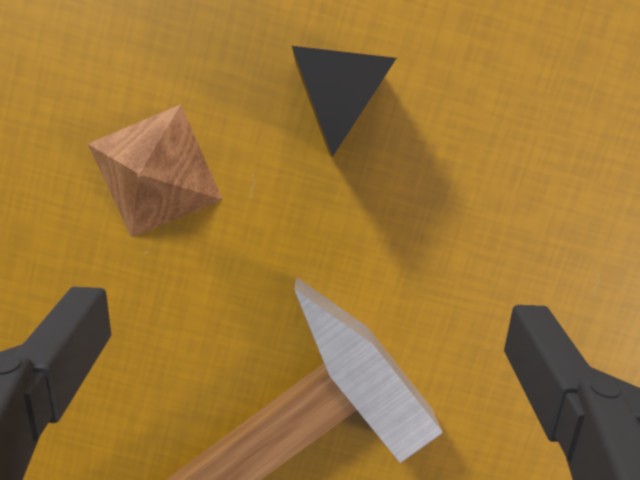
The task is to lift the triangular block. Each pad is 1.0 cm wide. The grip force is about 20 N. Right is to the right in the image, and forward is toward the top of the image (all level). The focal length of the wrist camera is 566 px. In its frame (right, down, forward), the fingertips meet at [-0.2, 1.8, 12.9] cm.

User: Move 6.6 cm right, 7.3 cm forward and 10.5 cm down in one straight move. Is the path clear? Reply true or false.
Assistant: false

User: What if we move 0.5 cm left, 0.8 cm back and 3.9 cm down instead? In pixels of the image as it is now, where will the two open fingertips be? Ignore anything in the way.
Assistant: [142, 301] and [446, 313]

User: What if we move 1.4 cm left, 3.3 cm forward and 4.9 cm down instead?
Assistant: [114, 163] and [413, 176]

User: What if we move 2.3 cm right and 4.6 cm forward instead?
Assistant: [204, 107] and [623, 126]

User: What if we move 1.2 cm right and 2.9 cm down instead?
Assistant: [191, 283] and [516, 296]

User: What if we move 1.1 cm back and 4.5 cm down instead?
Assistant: [163, 305] and [457, 317]
